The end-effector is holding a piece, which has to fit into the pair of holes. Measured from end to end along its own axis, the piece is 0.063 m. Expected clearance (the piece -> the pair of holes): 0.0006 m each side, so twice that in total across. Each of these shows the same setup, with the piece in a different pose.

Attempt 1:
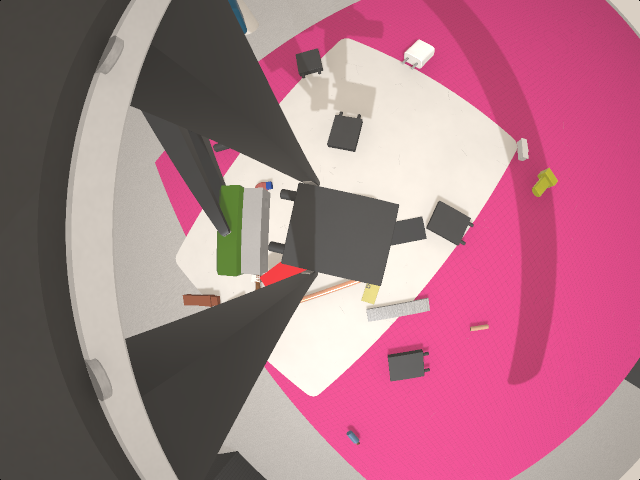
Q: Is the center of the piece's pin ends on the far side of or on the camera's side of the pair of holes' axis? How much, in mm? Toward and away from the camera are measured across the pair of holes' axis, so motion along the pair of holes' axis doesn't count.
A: far side, 6.2 mm
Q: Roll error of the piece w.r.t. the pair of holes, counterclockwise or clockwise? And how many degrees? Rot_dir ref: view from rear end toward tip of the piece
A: counterclockwise, 2.2 degrees
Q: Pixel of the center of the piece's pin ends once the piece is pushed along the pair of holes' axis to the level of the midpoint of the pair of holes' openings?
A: [268, 219]
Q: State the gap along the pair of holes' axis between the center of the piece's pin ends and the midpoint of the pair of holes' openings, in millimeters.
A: 3.9 mm

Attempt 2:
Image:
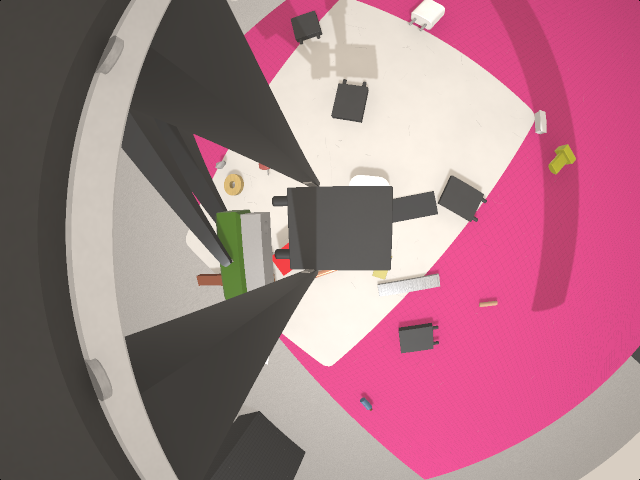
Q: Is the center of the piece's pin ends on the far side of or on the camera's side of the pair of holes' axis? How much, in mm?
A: far side, 10.3 mm
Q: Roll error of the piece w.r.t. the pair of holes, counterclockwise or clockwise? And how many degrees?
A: counterclockwise, 0.5 degrees
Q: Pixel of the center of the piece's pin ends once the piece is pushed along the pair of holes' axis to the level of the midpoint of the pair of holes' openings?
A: [273, 228]
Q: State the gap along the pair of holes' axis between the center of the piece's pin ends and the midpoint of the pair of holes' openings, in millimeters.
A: 0.1 mm

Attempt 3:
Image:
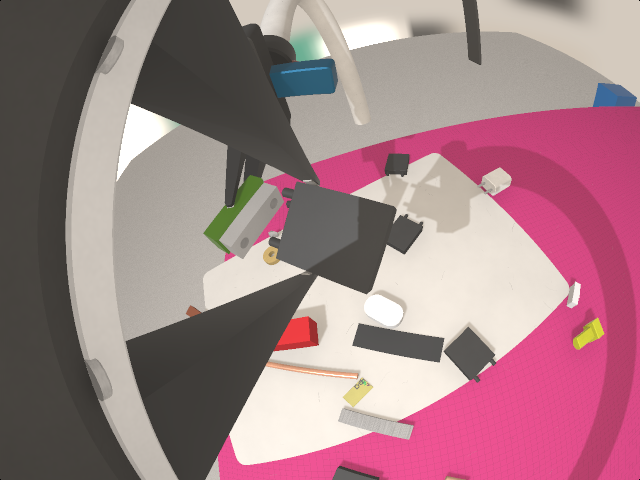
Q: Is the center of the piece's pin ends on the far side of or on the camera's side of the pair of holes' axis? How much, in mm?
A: far side, 5.3 mm
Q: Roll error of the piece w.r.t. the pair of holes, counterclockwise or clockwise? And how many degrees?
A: counterclockwise, 31.8 degrees
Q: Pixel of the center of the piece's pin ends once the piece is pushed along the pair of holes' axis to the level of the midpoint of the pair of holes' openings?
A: [269, 213]
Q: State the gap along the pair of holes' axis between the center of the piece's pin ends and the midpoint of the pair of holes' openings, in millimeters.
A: 6.3 mm

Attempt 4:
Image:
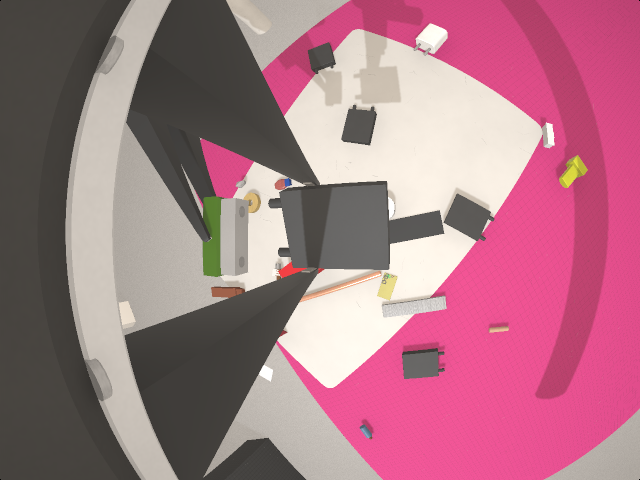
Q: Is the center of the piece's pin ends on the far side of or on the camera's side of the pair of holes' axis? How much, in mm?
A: far side, 4.6 mm
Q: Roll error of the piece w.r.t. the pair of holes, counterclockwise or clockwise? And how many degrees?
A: counterclockwise, 20.5 degrees
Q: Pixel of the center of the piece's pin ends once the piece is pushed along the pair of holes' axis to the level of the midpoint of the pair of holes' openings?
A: [245, 228]
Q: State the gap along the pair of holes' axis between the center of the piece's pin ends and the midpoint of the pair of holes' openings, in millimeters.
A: 19.5 mm

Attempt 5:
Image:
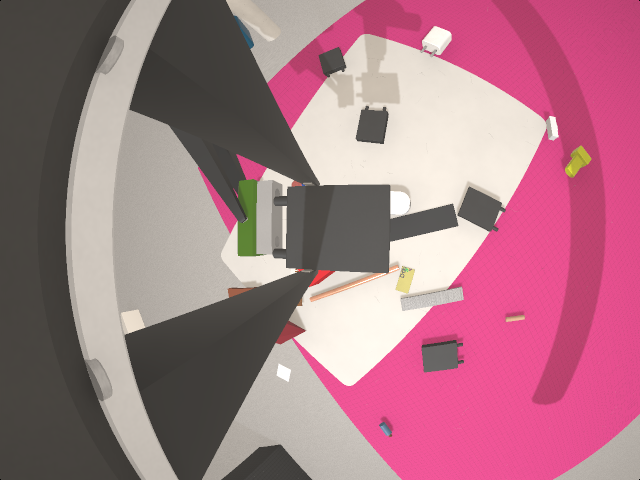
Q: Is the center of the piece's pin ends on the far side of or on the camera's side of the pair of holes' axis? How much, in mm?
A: camera's side, 11.0 mm
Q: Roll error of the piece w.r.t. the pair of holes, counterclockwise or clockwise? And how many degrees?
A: counterclockwise, 1.5 degrees
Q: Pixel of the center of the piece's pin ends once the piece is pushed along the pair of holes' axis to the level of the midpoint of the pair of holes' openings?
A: [269, 227]
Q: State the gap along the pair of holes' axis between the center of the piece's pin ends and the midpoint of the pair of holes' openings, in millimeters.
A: 3.5 mm
